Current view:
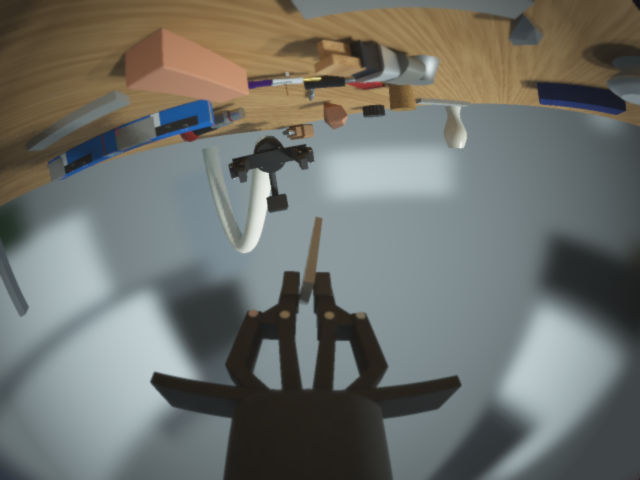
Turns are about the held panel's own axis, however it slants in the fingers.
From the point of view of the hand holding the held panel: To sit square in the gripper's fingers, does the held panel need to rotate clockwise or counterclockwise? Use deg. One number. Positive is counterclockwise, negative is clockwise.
10
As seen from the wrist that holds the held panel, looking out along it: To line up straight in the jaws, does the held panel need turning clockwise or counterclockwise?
Counterclockwise
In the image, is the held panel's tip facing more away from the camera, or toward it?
Away
